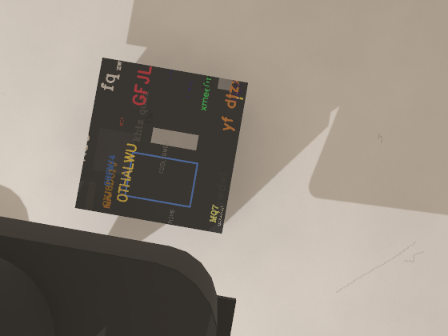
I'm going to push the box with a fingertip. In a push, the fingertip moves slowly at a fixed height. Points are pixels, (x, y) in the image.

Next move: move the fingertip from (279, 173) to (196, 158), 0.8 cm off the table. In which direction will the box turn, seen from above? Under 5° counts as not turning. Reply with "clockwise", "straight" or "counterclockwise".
straight

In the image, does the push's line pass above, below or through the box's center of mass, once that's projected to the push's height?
Through it

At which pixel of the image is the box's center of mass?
(166, 149)
